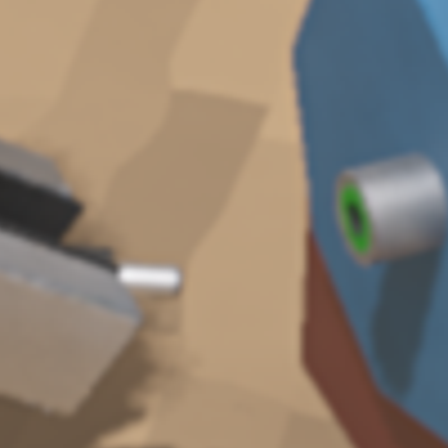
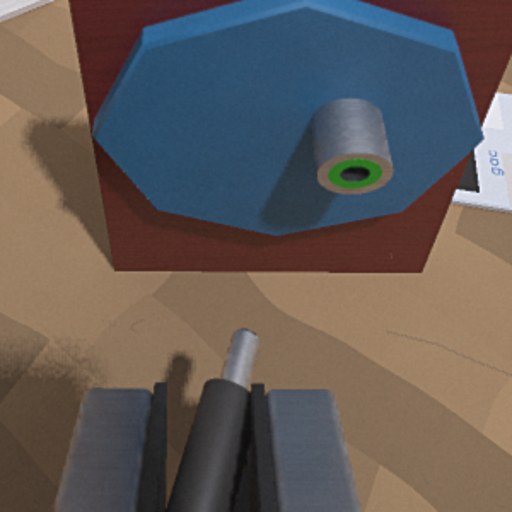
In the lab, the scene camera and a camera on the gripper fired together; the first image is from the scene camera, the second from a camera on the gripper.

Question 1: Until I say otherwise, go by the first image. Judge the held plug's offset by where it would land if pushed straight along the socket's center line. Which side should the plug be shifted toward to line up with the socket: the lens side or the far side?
the lens side
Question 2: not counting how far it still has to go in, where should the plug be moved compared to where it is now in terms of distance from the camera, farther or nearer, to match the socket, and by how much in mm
nearer, 30 mm
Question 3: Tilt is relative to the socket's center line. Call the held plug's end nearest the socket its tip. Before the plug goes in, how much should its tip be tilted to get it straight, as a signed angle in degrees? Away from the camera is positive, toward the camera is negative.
+8°
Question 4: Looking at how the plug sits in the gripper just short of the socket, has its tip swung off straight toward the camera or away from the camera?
Its tip has swung 8° toward the camera.
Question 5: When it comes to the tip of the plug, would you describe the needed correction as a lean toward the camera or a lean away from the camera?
Away
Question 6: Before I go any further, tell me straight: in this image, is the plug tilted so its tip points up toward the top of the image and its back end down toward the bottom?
No
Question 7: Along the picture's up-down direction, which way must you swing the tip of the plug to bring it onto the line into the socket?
Upward
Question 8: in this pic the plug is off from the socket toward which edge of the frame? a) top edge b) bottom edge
b
